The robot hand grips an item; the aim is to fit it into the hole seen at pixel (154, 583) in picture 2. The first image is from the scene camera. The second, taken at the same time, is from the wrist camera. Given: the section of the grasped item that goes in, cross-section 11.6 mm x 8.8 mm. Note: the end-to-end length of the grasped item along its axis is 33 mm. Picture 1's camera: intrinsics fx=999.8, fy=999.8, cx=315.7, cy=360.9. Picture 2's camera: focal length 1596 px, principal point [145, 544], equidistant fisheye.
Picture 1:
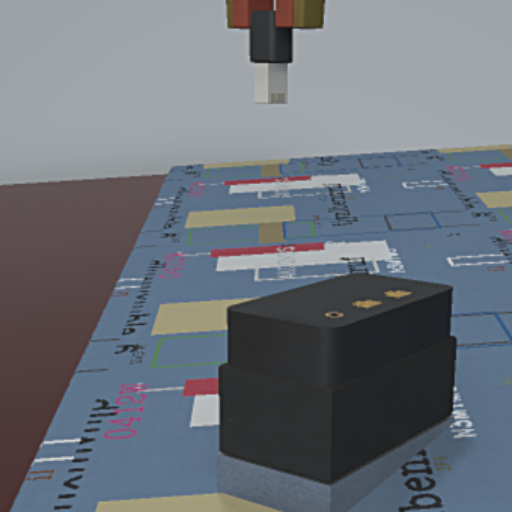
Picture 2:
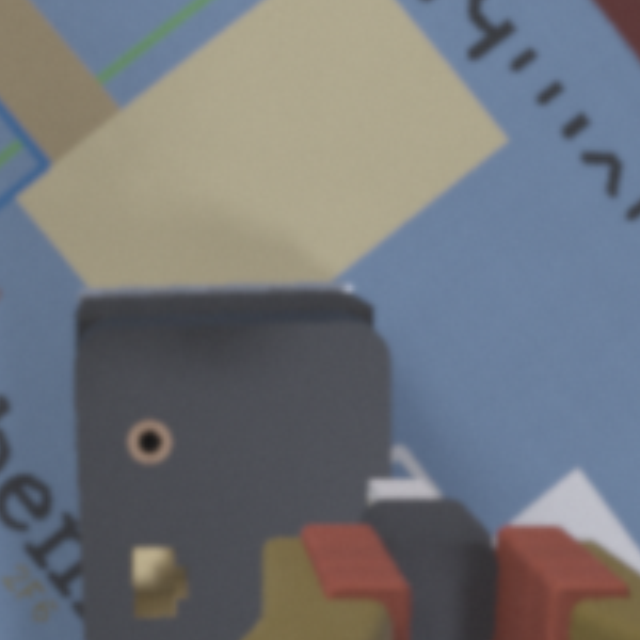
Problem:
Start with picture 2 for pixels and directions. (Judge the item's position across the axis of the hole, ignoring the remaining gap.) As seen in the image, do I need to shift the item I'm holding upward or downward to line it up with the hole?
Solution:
downward

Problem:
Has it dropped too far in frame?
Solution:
No

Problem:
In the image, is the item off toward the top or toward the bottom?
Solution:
Top

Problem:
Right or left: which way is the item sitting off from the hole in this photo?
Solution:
right
